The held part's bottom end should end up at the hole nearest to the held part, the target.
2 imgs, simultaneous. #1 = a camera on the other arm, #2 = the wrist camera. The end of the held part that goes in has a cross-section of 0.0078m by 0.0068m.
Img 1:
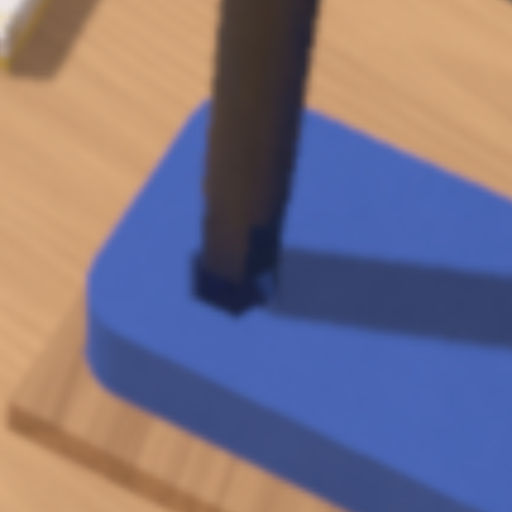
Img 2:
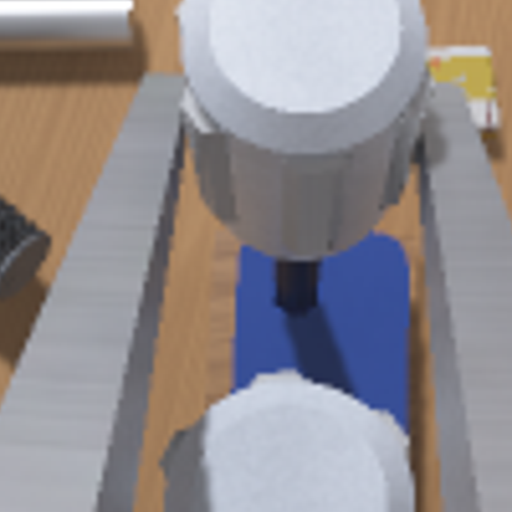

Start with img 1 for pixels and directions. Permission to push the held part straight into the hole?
Yes. It's lined up and straight, so slide it straight in.

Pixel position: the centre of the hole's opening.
(235, 274)

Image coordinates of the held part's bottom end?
(238, 251)

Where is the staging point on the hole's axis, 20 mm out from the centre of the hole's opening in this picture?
(250, 146)

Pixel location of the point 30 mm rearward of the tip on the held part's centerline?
(264, 43)

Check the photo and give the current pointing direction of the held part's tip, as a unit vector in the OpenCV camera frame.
[0.01, 0.50, 0.87]

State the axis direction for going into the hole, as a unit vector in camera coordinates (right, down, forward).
[0.01, 0.50, 0.86]

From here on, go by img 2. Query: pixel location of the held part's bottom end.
(296, 288)

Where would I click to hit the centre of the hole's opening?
(296, 293)

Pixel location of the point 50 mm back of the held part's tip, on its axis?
(299, 195)

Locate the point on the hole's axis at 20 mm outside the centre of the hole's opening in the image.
(297, 262)

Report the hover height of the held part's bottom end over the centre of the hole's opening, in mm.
4 mm

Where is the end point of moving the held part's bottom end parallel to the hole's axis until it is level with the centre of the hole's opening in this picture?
(296, 293)

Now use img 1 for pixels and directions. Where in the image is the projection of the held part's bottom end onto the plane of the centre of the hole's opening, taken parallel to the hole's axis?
(236, 275)

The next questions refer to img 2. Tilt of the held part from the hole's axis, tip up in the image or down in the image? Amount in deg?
0 degrees

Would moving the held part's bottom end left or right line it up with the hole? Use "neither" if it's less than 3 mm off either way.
neither
